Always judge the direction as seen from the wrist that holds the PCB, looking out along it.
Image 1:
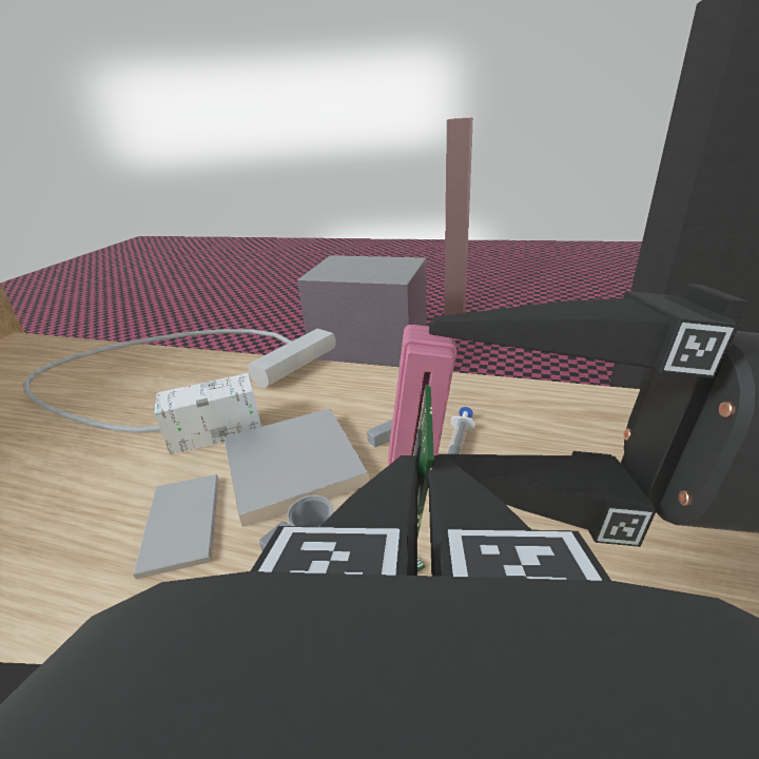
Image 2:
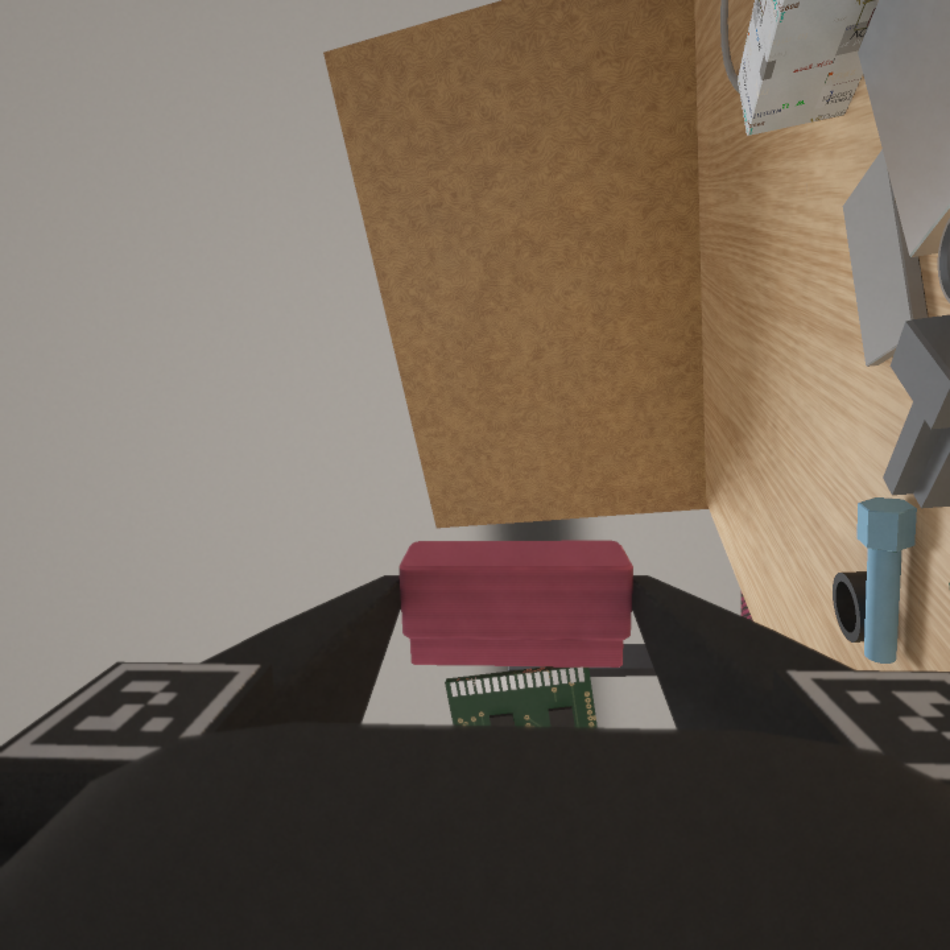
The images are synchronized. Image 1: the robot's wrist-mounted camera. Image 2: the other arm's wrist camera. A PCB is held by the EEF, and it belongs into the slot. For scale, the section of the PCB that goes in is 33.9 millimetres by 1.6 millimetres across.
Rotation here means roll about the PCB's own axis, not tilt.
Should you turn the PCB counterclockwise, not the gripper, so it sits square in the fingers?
yes
